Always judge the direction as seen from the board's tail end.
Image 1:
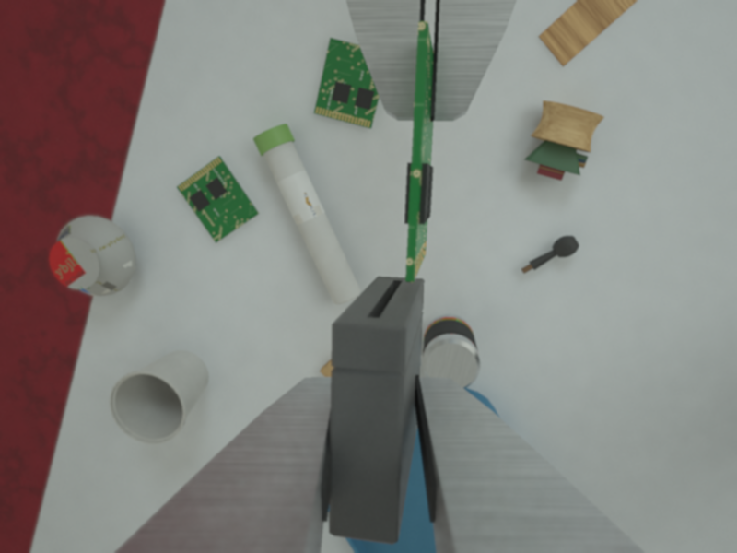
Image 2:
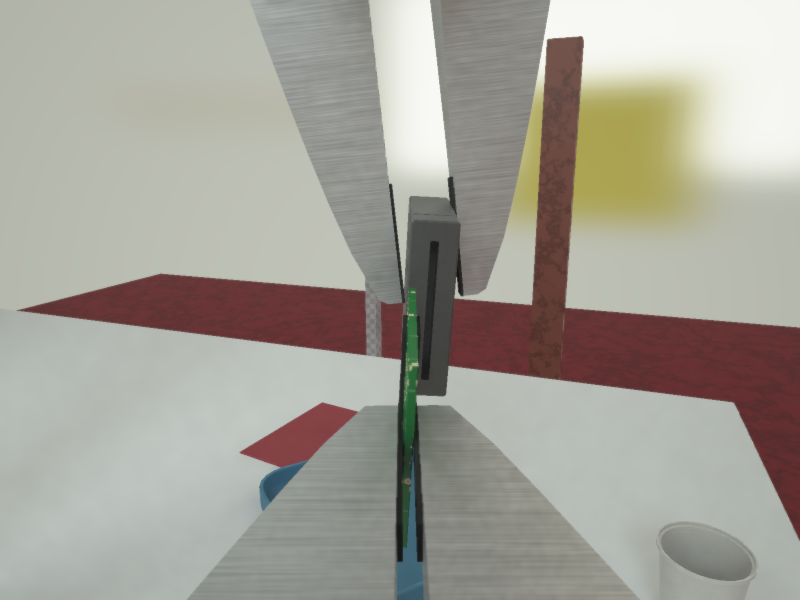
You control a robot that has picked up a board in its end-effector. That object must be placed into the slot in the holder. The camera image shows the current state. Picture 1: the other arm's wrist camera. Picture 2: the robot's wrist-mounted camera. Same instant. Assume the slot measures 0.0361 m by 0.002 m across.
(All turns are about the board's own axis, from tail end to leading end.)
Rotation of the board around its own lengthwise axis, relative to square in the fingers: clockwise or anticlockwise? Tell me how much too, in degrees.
Clockwise, 3.2 deg
